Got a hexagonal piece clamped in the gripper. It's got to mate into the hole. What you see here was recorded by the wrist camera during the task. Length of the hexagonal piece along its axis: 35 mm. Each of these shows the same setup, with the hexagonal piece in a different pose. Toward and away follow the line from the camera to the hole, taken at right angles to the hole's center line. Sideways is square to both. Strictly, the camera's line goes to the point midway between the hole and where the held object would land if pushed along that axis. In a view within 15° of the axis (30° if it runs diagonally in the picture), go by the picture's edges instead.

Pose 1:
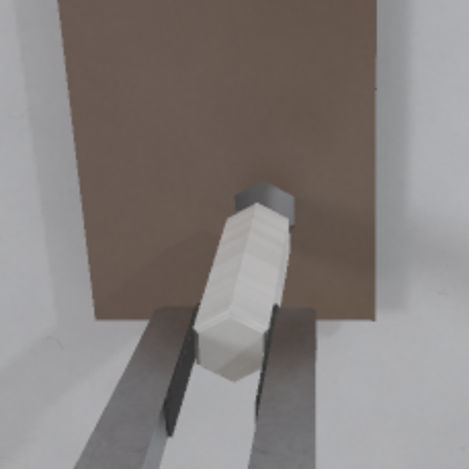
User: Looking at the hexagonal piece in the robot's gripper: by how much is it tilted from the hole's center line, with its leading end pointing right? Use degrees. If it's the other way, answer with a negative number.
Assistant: 0.0
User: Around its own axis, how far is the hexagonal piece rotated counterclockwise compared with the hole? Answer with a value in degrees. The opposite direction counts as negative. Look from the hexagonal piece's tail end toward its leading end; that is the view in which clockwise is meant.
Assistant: 0.0
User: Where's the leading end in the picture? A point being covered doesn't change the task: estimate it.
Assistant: (259, 232)

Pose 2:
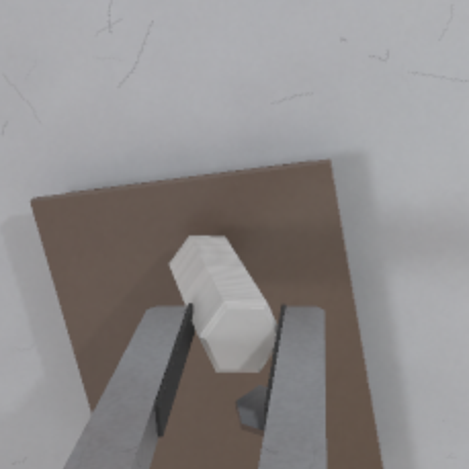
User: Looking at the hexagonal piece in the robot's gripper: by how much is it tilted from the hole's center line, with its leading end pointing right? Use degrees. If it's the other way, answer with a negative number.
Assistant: -14.8
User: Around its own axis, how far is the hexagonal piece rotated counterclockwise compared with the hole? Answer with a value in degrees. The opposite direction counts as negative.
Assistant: 12.7
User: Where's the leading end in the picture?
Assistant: (203, 264)

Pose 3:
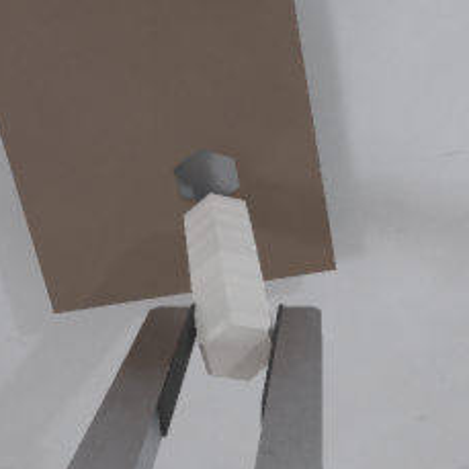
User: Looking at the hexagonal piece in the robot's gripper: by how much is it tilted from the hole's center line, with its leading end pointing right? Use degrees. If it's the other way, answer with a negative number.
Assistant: -6.7
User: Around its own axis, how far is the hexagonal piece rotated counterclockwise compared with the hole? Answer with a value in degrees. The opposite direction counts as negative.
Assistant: 2.5
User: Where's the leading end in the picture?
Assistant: (218, 221)

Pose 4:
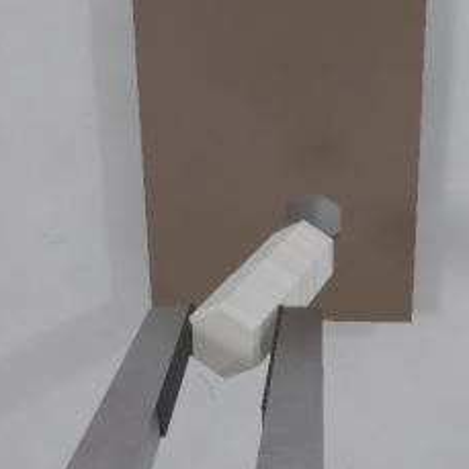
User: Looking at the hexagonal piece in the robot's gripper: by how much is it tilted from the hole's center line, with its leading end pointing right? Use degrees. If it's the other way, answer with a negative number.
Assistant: 15.4
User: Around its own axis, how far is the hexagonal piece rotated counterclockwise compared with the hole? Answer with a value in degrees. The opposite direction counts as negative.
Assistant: 1.5
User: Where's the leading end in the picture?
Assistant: (305, 251)

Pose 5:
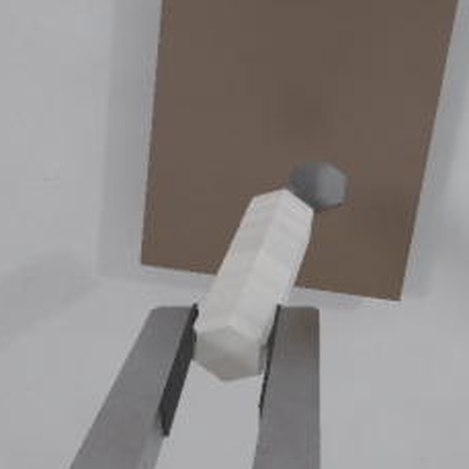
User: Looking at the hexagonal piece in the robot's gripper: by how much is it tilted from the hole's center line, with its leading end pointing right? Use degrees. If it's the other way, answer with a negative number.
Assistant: 6.3
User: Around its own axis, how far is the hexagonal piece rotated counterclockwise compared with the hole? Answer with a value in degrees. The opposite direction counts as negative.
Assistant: -0.2
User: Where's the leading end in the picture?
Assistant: (282, 216)

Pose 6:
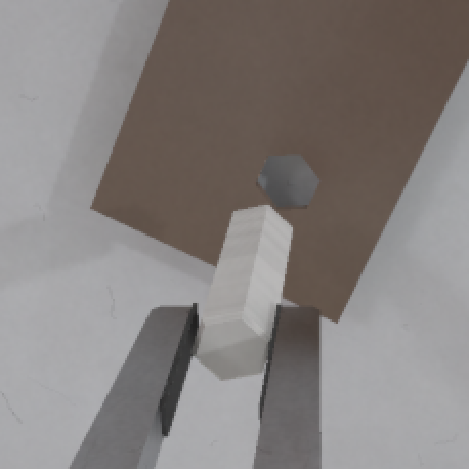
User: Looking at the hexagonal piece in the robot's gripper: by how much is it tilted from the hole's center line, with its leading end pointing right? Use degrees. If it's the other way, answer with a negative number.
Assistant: -7.7
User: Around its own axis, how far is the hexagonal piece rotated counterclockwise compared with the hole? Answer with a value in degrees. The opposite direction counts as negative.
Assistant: 6.2
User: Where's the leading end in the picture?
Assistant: (259, 232)

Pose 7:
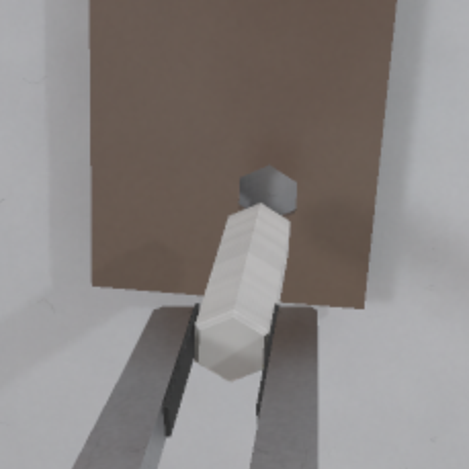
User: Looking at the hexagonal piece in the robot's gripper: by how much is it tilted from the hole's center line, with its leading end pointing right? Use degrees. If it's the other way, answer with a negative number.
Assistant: 0.2
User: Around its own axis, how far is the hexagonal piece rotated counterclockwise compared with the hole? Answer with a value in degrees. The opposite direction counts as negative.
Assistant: 0.0
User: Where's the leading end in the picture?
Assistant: (259, 232)

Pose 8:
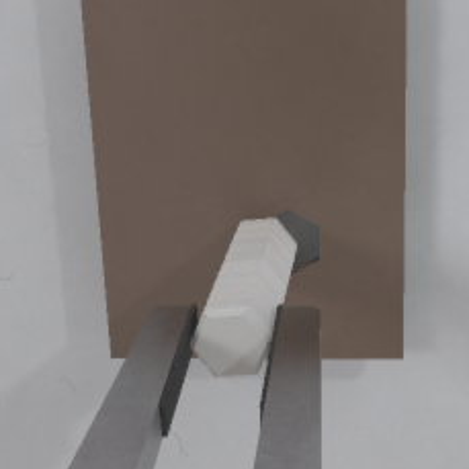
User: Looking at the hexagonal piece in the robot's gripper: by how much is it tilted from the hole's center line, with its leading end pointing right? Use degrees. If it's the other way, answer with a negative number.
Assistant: 1.1
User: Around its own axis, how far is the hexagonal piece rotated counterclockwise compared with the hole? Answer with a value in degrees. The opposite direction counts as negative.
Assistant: -23.9
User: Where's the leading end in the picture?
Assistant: (263, 246)
